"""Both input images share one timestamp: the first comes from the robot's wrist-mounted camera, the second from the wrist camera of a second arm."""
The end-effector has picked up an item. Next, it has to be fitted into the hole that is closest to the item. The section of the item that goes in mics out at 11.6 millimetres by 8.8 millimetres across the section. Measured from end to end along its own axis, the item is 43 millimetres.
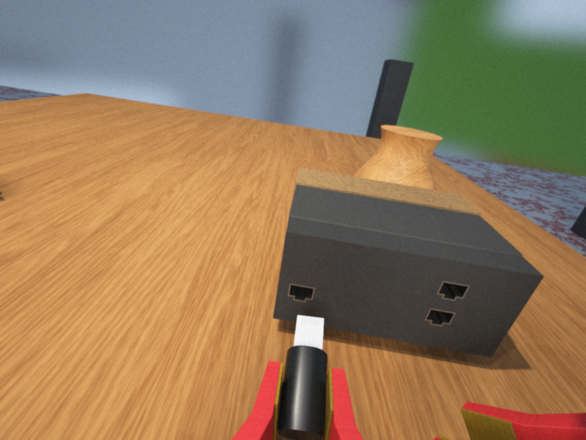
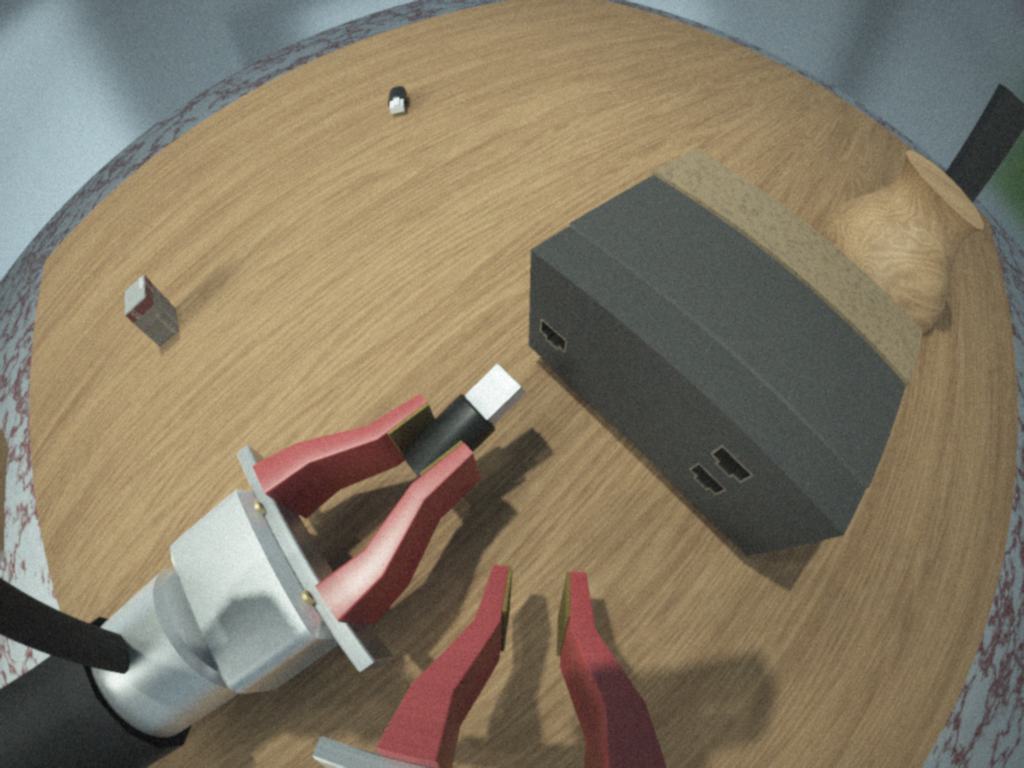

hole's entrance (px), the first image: (301, 291)
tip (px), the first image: (310, 320)
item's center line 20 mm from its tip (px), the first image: (306, 365)
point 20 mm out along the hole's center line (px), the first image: (298, 319)
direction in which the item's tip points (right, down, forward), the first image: [0.12, -0.65, 0.75]
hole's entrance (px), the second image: (553, 335)
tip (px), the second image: (511, 378)
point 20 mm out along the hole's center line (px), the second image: (511, 368)
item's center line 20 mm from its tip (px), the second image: (468, 421)
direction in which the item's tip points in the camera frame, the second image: [0.71, -0.70, 0.06]
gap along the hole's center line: 24.4 mm
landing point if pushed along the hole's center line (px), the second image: (564, 336)
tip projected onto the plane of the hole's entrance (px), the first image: (312, 285)
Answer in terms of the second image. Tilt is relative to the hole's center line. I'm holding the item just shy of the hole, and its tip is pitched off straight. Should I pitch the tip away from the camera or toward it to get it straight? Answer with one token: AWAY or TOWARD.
AWAY
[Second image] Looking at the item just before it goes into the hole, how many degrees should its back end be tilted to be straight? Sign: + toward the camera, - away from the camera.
+13.9°
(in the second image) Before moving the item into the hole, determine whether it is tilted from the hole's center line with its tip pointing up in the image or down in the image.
up
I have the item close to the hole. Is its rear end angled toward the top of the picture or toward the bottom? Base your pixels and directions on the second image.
Bottom
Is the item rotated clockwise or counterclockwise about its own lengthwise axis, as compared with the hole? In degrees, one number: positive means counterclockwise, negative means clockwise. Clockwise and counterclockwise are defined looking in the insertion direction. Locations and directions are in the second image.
5.3
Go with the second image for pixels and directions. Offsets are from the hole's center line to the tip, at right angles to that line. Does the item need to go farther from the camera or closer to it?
Farther from the camera, by 6.8 mm.
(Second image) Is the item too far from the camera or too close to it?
Too close to the camera, by 6.8 mm.
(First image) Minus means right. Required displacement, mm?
5.5 mm
